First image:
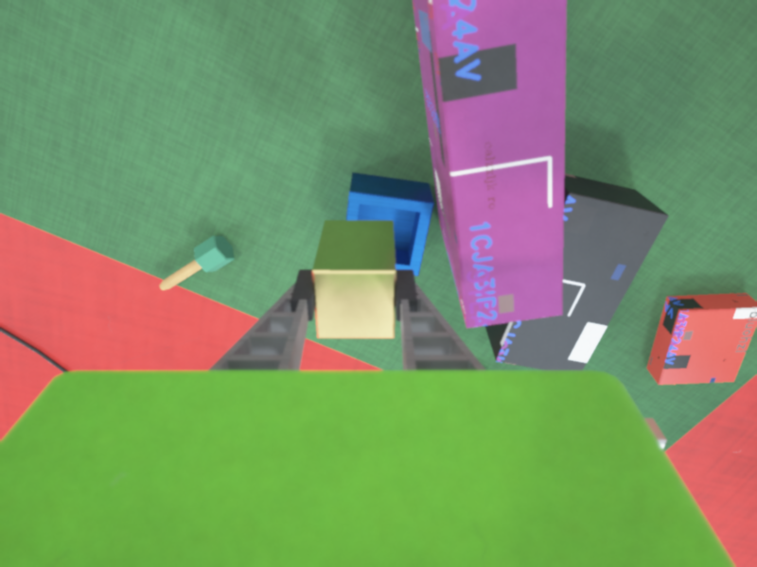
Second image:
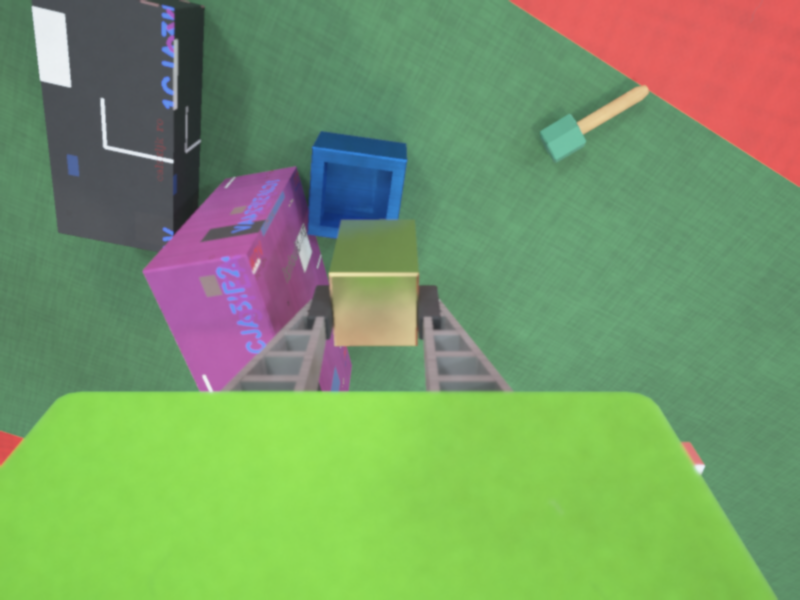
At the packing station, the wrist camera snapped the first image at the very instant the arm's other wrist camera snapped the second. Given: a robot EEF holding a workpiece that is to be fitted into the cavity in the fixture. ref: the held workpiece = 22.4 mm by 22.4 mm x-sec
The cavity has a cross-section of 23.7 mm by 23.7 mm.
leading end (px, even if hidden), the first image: (359, 250)
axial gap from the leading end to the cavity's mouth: 27.4 mm
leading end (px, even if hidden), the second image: (378, 252)
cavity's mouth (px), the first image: (385, 236)
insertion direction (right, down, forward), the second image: [0.00, -0.51, 0.86]
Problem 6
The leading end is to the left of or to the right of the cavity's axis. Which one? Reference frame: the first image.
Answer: left
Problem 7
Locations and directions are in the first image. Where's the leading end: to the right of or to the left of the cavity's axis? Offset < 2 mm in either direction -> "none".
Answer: left
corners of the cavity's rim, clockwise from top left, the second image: (324, 161), (393, 171), (384, 234), (319, 225)
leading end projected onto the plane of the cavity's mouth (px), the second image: (381, 219)
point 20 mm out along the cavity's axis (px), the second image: (350, 220)
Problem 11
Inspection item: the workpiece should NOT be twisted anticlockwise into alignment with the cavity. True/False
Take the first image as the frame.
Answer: True
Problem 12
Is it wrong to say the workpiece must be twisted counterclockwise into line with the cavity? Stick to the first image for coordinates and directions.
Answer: Yes
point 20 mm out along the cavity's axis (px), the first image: (386, 259)
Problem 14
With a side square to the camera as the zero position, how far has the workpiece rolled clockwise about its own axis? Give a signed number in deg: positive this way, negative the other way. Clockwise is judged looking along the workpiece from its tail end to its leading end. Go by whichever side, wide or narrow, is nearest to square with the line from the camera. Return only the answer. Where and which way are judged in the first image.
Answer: -5.4
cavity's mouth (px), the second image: (355, 199)
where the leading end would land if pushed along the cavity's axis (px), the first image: (362, 218)
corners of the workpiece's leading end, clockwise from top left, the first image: (326, 220), (391, 221), (390, 277), (329, 277)
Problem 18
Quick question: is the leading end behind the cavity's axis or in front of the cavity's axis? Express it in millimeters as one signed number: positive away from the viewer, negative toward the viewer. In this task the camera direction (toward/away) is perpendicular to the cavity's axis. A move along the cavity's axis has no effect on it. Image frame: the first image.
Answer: -7.3
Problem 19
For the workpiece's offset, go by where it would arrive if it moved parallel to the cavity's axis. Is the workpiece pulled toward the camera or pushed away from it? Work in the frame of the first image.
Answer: pulled
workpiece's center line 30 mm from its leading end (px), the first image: (355, 296)
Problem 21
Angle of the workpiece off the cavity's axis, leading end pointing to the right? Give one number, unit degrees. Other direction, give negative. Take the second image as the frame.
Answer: -0.2
